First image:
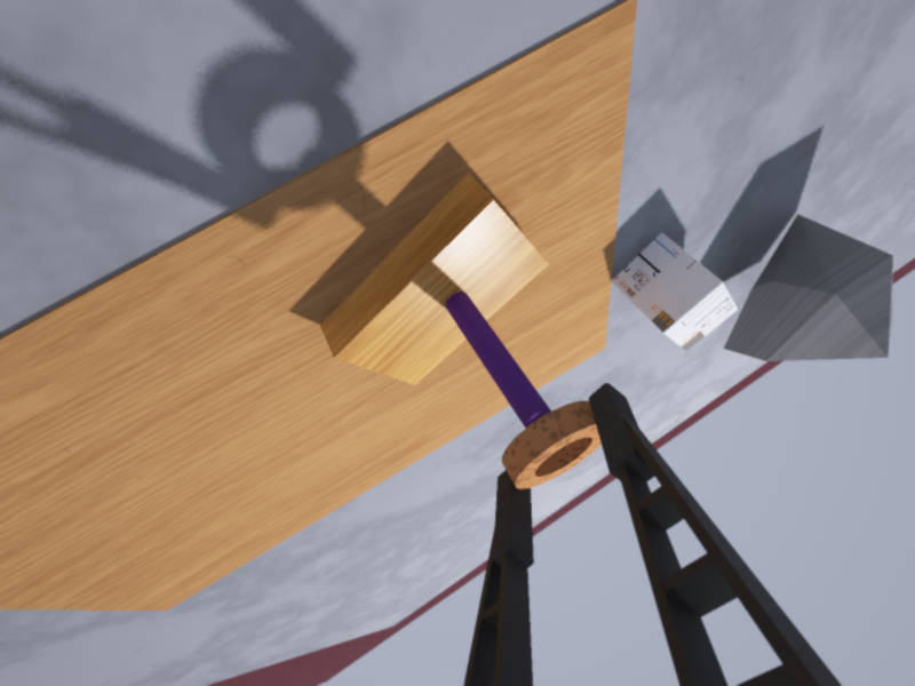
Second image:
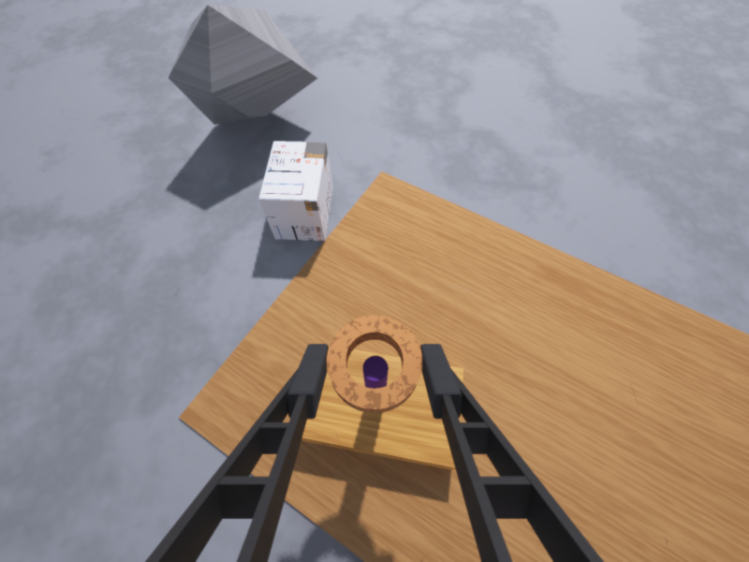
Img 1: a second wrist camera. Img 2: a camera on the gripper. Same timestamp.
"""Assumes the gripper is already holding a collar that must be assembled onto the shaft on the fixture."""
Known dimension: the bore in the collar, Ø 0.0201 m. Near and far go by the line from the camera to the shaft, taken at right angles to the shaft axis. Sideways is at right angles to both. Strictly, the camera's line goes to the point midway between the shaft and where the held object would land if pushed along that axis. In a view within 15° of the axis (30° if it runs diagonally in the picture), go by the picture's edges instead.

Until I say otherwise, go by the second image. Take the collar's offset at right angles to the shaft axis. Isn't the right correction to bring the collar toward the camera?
No
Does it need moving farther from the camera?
Yes.
